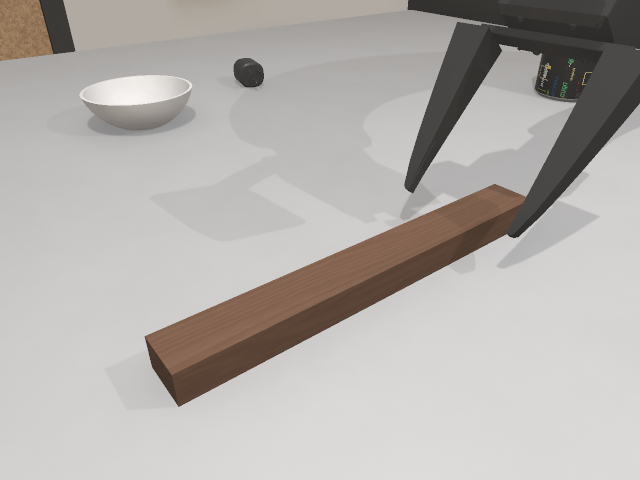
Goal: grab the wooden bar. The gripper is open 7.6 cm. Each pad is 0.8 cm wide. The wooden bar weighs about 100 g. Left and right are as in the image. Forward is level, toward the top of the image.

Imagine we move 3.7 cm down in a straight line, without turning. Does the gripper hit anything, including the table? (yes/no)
yes
